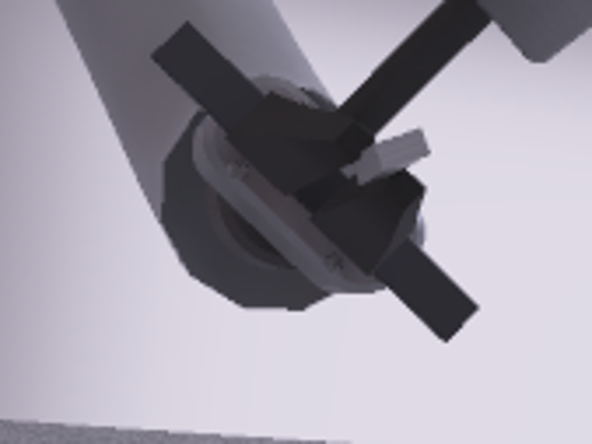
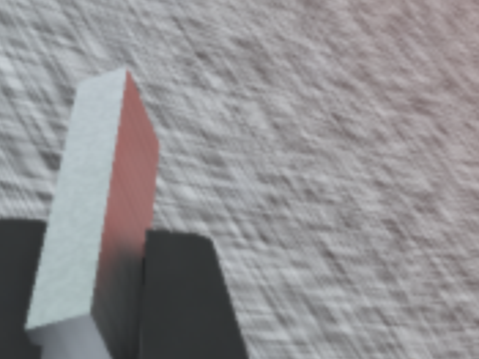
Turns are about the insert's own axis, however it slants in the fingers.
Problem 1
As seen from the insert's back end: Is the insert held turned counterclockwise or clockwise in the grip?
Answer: counterclockwise
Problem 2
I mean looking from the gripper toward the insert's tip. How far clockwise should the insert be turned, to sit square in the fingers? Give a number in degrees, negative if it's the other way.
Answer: 25.2
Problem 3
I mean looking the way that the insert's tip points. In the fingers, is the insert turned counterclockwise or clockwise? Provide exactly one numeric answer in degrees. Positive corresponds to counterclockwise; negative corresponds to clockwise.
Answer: 25.2
